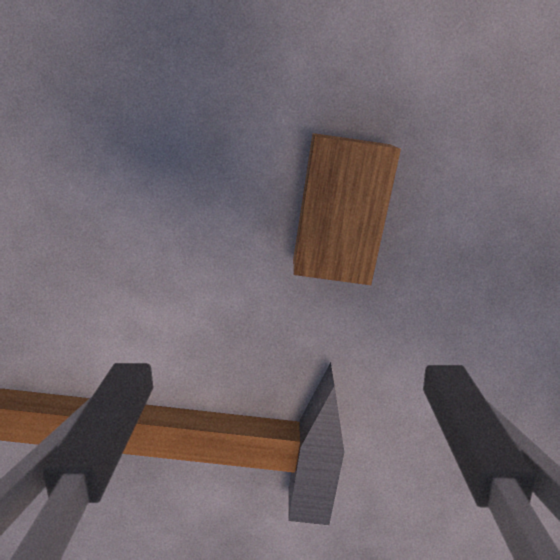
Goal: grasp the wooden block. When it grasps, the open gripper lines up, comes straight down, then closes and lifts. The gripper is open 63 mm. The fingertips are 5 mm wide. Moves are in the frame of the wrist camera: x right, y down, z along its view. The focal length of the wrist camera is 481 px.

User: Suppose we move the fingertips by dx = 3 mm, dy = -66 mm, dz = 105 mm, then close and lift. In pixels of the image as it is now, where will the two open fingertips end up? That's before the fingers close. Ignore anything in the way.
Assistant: [221, 184] and [361, 184]

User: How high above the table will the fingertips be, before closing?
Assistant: 14 mm

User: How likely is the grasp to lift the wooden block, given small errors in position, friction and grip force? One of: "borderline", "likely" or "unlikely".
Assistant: unlikely

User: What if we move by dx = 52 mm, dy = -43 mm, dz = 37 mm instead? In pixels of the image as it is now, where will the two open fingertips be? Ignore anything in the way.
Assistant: [350, 214] and [554, 214]

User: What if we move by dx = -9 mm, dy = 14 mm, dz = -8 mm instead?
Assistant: [99, 446] and [391, 448]

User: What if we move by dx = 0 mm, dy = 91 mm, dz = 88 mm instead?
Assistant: [208, 551] and [360, 553]
